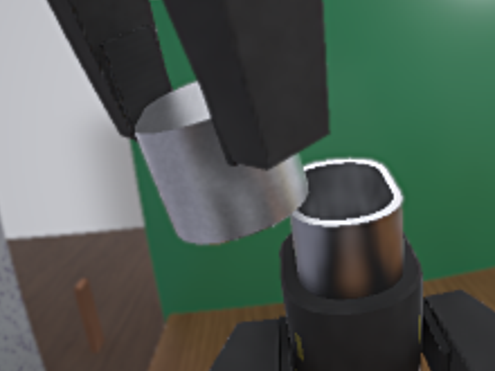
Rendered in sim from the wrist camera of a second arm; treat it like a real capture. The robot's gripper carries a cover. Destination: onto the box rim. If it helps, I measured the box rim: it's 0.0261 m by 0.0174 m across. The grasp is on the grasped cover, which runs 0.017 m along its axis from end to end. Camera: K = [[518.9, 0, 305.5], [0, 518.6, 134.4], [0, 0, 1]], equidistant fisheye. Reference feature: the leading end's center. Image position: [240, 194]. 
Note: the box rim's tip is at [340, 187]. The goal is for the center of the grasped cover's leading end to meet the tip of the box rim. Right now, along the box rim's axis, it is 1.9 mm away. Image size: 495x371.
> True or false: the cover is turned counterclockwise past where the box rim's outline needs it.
True
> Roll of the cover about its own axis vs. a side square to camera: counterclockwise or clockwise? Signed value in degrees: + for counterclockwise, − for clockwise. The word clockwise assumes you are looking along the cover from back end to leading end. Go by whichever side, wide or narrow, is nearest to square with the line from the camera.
-4.9
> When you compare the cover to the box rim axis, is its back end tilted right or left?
left
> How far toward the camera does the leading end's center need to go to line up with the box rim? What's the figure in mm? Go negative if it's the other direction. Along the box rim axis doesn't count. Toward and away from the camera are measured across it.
-1.7
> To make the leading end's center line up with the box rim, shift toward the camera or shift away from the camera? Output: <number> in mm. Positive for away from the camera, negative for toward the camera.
1.7
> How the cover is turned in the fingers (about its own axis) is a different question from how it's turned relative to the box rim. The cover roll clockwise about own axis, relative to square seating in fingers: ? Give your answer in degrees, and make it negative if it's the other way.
31.6
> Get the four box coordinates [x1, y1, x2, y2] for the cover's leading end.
[177, 155, 309, 245]
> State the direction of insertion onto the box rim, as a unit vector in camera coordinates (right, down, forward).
[0.11, 0.95, 0.30]
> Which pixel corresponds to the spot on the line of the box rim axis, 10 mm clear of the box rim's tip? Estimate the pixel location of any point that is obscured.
[334, 129]
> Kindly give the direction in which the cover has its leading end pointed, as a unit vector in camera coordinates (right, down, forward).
[0.27, 0.91, 0.32]
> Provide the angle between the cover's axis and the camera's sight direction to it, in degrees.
67.6°
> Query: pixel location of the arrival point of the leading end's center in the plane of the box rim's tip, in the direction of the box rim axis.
[242, 205]
